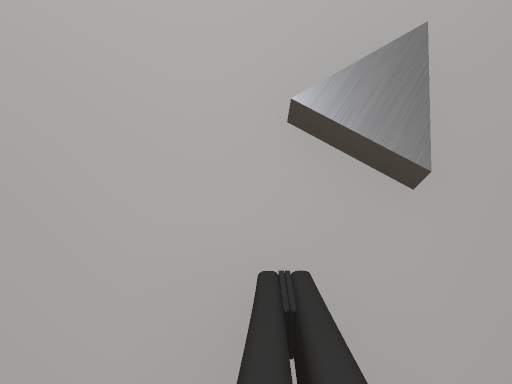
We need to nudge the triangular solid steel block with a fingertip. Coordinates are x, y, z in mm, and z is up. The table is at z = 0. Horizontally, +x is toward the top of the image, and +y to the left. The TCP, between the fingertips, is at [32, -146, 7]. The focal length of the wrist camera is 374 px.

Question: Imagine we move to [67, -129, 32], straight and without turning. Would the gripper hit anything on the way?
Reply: No.

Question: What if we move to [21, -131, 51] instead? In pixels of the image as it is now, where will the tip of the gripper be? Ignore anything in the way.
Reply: [216, 318]

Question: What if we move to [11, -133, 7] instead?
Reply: [234, 374]

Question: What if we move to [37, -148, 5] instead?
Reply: [288, 277]

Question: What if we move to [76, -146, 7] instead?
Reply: [279, 159]
